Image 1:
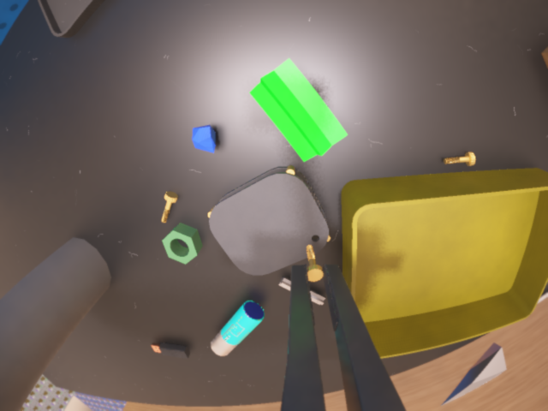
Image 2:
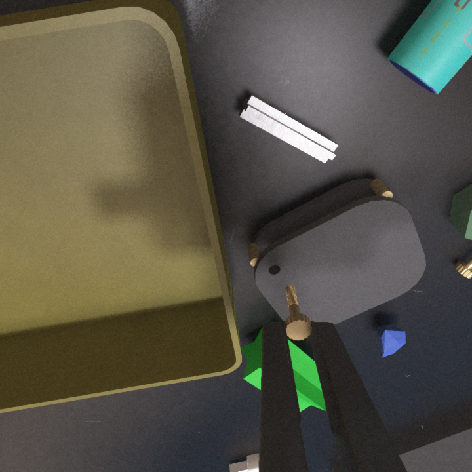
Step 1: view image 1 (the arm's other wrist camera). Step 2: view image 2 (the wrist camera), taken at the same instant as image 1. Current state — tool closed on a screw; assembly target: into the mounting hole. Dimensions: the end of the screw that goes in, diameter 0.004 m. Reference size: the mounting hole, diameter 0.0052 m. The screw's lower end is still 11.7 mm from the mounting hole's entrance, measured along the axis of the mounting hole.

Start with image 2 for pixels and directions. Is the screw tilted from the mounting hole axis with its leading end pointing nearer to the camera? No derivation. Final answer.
no

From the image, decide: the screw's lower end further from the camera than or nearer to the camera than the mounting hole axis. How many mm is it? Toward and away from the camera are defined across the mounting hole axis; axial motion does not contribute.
1.2 mm further

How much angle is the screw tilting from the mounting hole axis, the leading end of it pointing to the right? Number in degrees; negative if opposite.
+4

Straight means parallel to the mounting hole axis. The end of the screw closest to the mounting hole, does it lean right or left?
It leans right.

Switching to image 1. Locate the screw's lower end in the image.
[309, 247]

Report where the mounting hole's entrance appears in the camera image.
[315, 238]

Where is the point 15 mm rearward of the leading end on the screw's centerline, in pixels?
[312, 263]

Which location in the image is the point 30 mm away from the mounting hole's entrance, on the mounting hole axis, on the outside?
[318, 265]

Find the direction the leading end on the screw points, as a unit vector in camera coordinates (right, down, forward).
[-0.01, -0.49, 0.87]

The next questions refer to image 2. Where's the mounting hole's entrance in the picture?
[274, 270]

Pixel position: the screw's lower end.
[290, 288]

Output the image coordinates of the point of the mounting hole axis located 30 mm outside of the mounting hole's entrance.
[289, 323]

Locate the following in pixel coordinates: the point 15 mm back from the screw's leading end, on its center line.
[295, 312]

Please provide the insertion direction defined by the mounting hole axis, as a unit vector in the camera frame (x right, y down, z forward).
[-0.10, -0.58, 0.81]

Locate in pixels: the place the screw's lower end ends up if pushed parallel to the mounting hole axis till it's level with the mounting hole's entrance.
[284, 269]

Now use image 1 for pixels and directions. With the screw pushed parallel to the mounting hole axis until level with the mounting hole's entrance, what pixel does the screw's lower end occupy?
[309, 238]
